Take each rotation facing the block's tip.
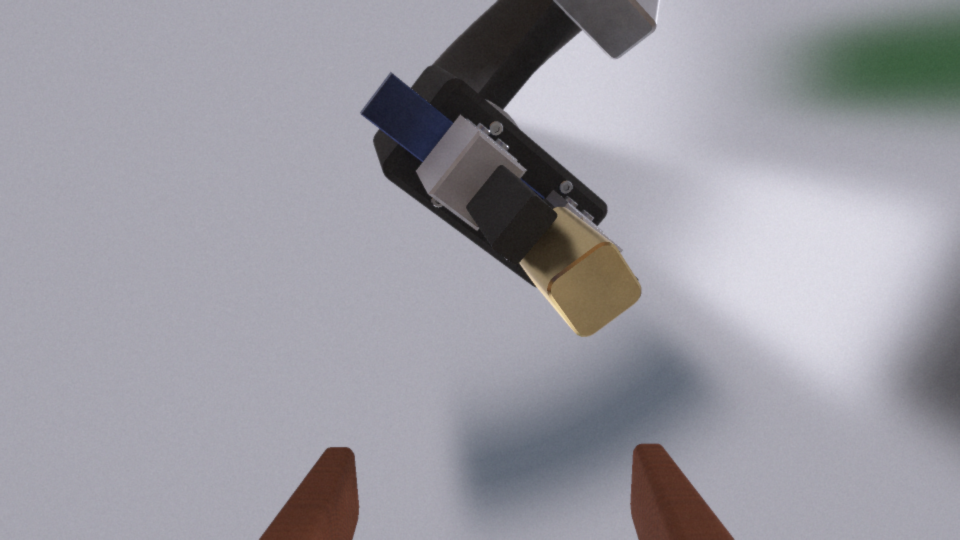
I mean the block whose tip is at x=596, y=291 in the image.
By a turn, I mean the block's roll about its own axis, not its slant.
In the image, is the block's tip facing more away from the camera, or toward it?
Toward
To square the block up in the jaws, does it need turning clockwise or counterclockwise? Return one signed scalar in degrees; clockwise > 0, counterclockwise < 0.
-15
